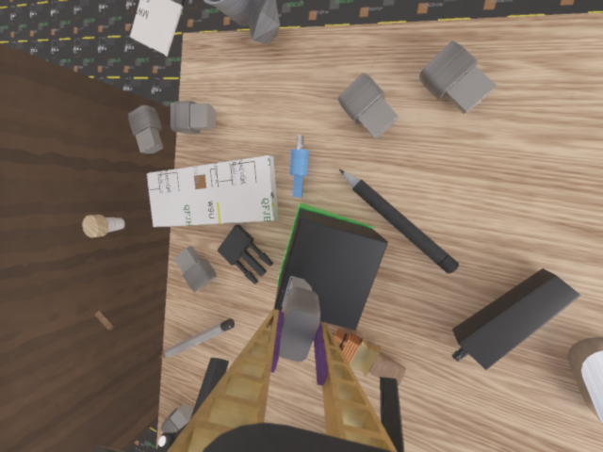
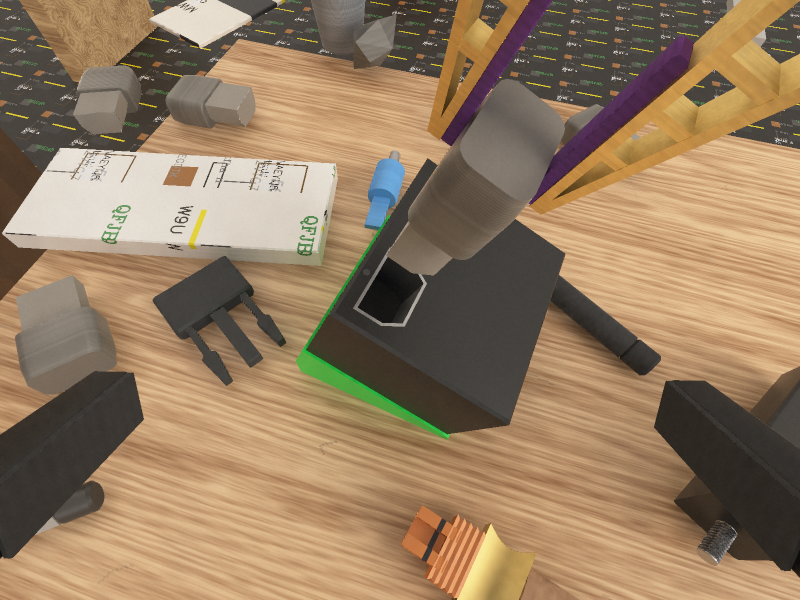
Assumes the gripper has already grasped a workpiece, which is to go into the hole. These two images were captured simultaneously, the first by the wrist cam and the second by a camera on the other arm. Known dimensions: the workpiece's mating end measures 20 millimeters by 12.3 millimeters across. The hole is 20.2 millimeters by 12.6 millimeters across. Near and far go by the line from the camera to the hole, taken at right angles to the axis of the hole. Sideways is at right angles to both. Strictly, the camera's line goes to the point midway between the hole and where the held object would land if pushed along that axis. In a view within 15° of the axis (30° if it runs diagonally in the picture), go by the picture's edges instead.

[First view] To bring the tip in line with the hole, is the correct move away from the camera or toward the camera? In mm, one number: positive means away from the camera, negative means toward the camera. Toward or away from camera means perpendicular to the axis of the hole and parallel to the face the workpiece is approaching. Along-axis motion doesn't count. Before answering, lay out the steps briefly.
The first view: tip at (297, 295), hole at (296, 293)
The second view: tip at (424, 241), hole at (394, 290)
Let g be the gap along the axis, d the offset away from the first view's camera, and s the offset to the right in the first view
s ≈ 0.6 mm
In the first view it looks 0.6 mm out along the axis: 0.45 g + 0.89 d = 0.6
In the second view it looks 14.1 mm out along the axis: 0.49 g - 0.77 d + 0.4 s = 14.1
Solving: g = 16.4 mm, d = -7.6 mm
Answer: 7.6

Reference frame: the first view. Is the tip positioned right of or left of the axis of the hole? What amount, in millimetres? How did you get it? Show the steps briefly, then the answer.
Tip at (297, 295), hole at (296, 293)
Gap along the axis ≈ 16.3 mm
Pushed straight in, it lands at (297, 283)
Its miss has a component of 1.0 px right
Scale that way ≈ 1.56 px/mm
Offset = 1.0 / 1.56 = 0.6 mm
Answer: 0.6 mm right

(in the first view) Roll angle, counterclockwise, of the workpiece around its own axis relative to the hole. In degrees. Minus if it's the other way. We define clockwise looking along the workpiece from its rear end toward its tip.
-2

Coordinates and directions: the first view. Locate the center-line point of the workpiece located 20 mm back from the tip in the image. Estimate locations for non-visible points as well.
(297, 313)

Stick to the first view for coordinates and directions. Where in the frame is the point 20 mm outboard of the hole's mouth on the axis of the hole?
(296, 310)

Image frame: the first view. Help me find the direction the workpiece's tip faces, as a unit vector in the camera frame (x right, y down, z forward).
[-0.01, -0.22, 0.98]

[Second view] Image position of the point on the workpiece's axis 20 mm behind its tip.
(463, 196)

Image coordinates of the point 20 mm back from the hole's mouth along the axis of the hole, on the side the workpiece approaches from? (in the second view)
(423, 259)

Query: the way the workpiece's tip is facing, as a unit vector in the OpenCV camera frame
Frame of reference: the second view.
[-0.35, 0.34, 0.87]

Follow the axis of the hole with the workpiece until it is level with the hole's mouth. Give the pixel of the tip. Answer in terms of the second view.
(401, 267)

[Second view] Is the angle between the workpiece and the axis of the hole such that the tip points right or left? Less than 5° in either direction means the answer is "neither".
neither
